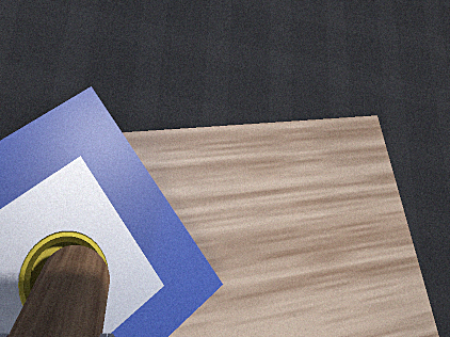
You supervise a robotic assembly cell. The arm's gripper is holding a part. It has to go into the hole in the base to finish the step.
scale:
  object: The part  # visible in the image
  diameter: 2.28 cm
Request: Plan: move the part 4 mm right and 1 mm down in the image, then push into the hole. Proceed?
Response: Not yet. That move goes the wrong way. Swing the part's rear end 13° right and 18° up in the image, pivoting on its tip. Move the part 4 mm left and 1 mm down in the image. Then push it straight in.
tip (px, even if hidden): [76, 276]
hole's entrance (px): [64, 278]
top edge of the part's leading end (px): [76, 248]
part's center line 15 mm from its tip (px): [68, 302]
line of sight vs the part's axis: 28°
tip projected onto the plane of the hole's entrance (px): [75, 274]
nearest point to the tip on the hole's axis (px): [65, 280]
